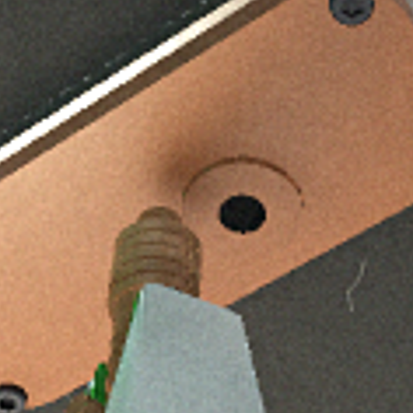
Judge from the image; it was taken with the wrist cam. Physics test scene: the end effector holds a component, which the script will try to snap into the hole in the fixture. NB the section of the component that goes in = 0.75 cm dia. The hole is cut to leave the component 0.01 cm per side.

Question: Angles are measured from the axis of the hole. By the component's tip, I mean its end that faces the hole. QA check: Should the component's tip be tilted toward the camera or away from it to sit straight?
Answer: The tip should be tilted 7° away from the camera.
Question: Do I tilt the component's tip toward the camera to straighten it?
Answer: No.
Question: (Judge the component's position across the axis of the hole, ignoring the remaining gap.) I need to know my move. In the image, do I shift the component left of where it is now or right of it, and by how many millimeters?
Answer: Right of it, 12.6 mm
